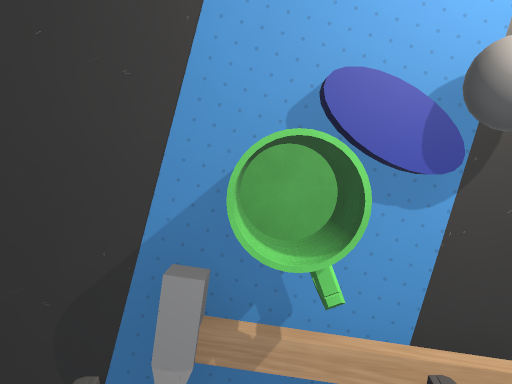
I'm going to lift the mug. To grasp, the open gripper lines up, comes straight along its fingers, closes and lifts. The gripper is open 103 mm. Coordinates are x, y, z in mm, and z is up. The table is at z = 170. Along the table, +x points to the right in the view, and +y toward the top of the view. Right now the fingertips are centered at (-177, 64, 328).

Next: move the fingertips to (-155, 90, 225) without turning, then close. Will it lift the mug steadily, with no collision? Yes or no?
Yes
